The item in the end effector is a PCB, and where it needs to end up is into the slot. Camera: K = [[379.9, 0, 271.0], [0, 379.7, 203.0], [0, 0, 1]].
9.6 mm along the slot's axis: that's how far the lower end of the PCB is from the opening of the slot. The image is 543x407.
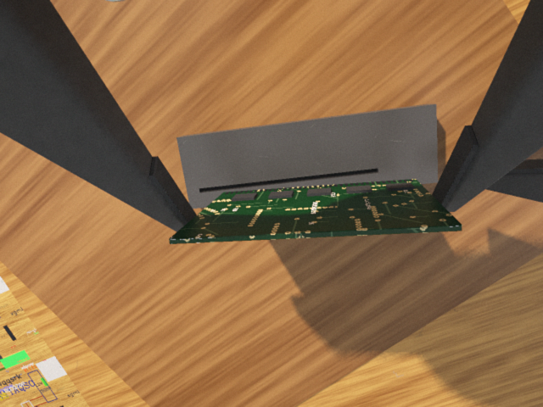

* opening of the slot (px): (286, 180)
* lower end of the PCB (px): (315, 187)
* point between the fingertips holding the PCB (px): (311, 215)
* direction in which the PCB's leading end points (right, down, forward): [0.16, -0.26, 0.95]
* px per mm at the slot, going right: 2.3
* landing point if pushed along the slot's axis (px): (314, 182)

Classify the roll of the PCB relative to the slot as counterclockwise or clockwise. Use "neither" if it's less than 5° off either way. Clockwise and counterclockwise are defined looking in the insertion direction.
neither

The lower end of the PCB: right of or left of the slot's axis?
right

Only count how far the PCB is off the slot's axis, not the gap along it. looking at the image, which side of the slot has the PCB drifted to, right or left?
right

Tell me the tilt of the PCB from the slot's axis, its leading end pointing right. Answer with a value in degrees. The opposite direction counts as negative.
5

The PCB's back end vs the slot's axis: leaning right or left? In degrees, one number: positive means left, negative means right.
5
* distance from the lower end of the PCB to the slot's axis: 11.9 mm
